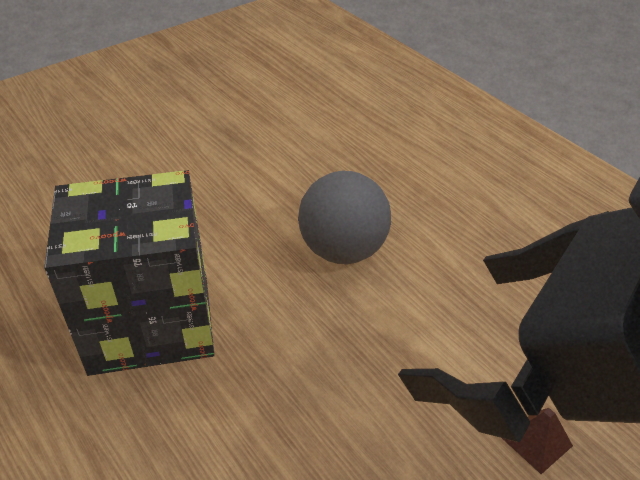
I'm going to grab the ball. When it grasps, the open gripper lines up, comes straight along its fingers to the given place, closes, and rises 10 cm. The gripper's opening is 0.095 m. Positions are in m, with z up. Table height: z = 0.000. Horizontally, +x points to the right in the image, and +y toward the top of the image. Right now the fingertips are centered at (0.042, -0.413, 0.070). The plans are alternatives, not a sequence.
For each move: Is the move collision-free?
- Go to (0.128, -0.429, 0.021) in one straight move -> Yes
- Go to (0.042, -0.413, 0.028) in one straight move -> Yes
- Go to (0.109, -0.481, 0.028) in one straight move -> Yes
